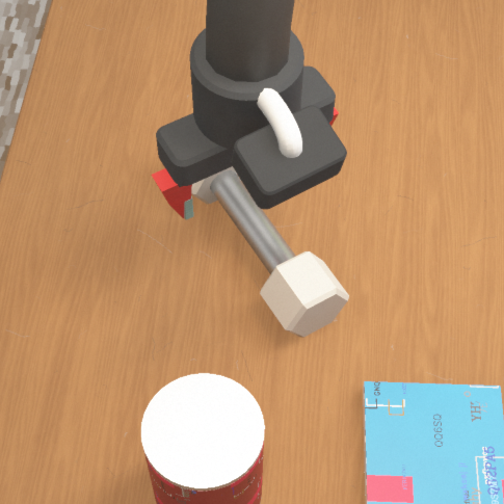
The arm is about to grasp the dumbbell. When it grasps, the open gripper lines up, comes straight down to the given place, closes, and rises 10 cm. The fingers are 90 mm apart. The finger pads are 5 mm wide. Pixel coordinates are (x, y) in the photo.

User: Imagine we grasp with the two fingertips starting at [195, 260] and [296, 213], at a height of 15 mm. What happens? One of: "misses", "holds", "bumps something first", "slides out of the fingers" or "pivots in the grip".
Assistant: holds
